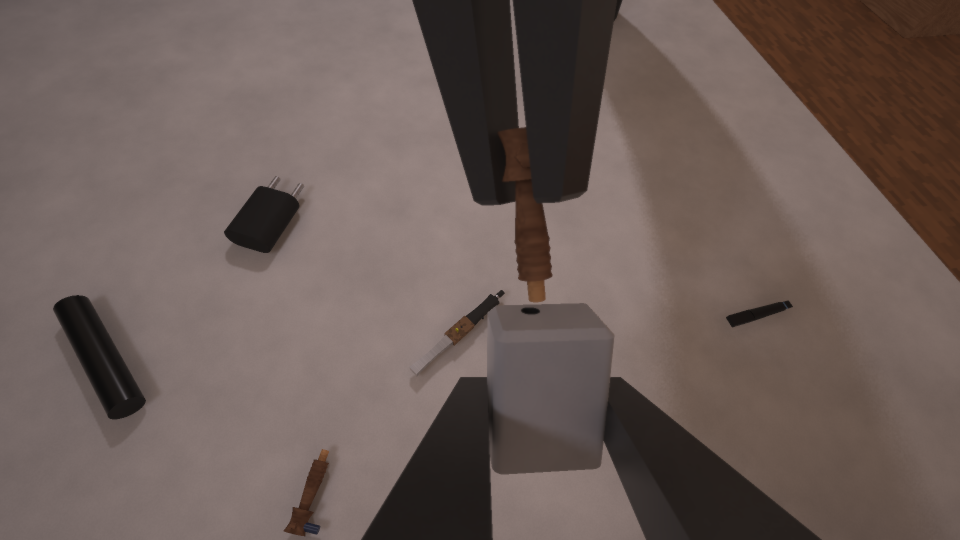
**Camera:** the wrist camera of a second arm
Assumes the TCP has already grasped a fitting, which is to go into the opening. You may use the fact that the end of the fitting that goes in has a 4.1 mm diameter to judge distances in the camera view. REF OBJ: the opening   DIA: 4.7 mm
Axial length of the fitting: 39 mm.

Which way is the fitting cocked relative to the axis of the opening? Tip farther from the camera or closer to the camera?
closer

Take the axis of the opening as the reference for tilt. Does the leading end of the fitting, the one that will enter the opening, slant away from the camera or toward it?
toward
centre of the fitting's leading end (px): (537, 299)
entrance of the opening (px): (530, 310)
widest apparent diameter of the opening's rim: 19 px
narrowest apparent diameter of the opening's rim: 7 px
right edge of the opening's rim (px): (540, 311)
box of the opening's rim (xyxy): [520, 307, 540, 314]
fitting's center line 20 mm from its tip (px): (529, 216)
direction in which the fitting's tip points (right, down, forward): [0.11, 0.97, 0.23]
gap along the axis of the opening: 2.8 mm
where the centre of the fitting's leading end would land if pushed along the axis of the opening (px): (536, 310)
